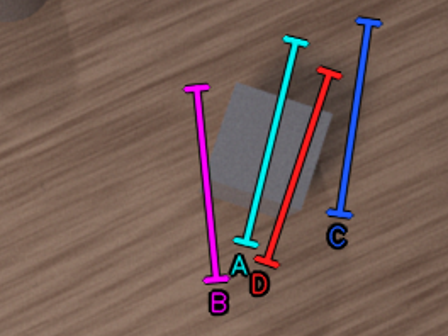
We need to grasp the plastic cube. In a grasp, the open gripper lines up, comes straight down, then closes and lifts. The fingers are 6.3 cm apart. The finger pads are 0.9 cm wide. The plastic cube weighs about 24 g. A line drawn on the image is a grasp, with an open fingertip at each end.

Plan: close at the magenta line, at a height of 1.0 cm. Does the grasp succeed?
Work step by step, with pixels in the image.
Open fingertips: (196, 88) and (216, 279)
Way in: clear.
The fingers overlap it by 2.0 cm from their tips.
They meet a corner or a slope.
That's too steep for friction to hold.
Answer: No.
